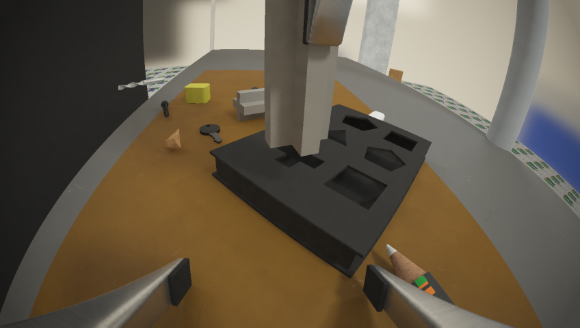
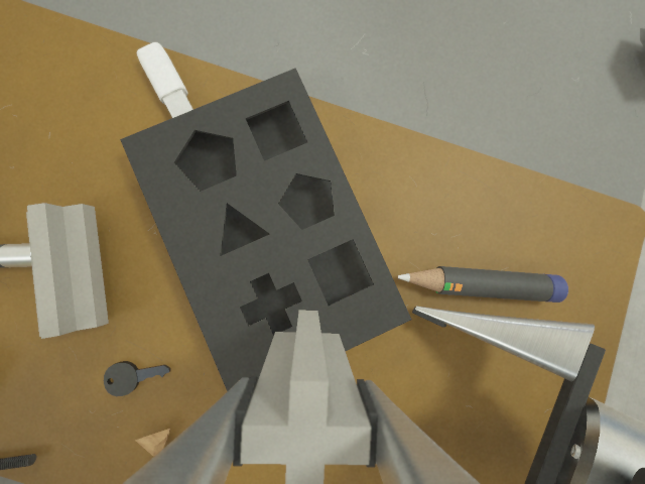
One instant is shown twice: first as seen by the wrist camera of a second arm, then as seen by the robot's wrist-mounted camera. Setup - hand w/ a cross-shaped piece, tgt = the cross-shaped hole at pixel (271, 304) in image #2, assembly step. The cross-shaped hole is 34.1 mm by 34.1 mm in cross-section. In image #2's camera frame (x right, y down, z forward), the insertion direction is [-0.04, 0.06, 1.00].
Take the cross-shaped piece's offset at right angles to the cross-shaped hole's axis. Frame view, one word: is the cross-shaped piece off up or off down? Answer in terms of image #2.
down
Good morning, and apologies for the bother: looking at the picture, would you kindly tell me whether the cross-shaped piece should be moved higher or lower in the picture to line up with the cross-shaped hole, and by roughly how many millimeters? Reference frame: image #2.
Higher, by 15.0 mm
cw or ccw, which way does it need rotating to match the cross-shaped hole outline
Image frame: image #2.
ccw
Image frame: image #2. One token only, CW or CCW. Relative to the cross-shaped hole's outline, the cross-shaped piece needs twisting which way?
CCW
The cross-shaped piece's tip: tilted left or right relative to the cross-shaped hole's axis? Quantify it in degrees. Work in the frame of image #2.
Left, 1.0°
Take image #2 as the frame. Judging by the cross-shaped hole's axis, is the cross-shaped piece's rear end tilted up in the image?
No
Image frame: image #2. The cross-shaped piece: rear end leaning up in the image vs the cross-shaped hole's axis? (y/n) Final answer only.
No
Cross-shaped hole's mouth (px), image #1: (299, 154)
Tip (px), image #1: (296, 138)
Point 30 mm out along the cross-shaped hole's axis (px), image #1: (304, 112)
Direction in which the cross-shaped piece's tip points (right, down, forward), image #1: [-0.04, 0.81, 0.59]
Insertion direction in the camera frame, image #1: [-0.09, 0.83, 0.55]
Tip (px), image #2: (306, 342)
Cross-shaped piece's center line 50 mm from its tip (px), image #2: (306, 397)
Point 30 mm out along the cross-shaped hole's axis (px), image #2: (262, 313)
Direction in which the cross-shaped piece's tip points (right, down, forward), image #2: [-0.05, 0.00, 1.00]
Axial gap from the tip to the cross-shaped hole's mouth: 24.3 mm
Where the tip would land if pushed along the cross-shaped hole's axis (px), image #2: (307, 330)
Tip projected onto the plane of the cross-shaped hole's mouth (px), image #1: (292, 176)
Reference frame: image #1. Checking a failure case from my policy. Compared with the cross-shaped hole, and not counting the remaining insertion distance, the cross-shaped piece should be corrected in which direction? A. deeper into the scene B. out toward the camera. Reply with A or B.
A
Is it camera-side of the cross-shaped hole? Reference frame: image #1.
Yes.
